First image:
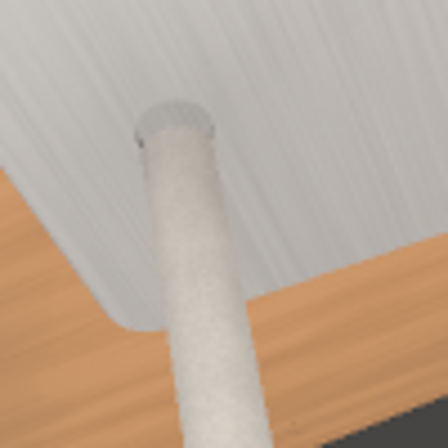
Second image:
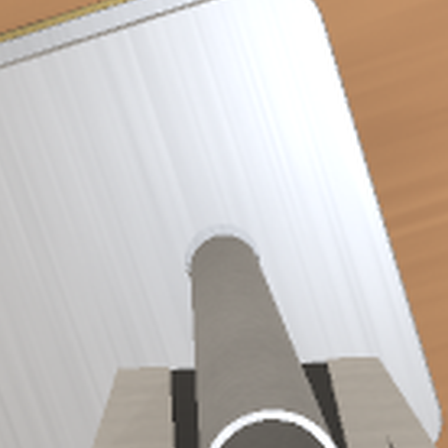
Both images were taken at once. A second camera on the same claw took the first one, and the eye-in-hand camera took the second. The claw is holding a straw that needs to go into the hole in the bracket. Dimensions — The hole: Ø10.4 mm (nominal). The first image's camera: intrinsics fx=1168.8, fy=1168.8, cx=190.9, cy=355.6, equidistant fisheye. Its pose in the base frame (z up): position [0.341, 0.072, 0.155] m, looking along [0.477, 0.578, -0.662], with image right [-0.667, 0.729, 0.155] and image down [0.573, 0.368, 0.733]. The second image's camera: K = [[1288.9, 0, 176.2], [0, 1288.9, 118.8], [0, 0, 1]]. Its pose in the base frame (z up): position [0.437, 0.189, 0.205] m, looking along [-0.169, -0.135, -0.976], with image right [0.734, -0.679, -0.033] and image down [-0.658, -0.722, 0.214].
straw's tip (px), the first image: (177, 151)
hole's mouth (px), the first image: (174, 131)
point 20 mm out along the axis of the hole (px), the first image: (187, 235)
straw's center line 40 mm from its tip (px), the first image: (225, 425)
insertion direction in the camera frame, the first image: [-0.09, -0.76, 0.65]
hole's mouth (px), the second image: (222, 259)
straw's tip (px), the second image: (224, 269)
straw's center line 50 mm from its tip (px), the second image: (242, 347)
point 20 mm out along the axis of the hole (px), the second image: (233, 307)
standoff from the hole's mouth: 0.004 m
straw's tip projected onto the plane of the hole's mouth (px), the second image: (222, 259)
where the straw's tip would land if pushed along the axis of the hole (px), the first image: (174, 131)
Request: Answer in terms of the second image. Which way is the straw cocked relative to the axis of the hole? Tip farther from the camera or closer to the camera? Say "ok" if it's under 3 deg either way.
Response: farther
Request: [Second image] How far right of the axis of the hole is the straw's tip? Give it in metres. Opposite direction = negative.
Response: 0.000
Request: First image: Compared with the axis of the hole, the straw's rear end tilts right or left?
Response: right
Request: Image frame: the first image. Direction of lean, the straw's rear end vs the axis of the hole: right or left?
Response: right
